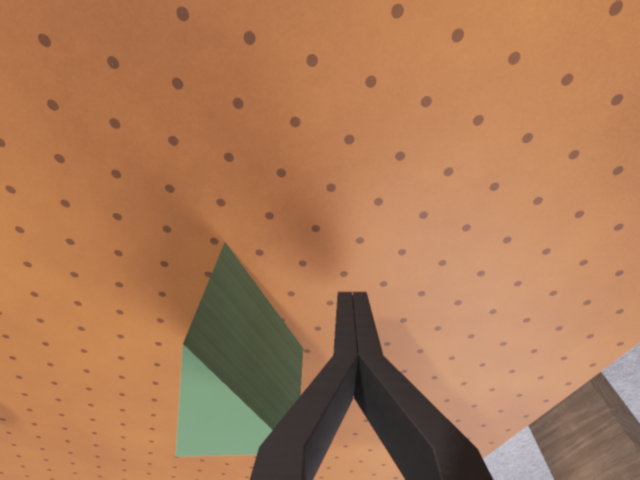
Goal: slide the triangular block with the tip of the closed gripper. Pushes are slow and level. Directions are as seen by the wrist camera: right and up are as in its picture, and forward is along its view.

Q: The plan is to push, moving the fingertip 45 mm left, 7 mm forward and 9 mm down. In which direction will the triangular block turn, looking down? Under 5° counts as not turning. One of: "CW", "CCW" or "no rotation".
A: CCW
